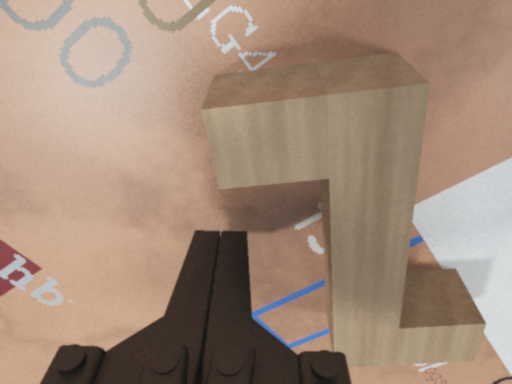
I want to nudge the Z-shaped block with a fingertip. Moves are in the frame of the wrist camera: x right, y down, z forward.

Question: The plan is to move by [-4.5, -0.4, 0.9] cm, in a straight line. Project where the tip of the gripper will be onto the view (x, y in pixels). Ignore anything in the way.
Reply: [61, 234]

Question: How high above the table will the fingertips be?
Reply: 0.6 cm

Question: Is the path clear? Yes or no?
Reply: Yes
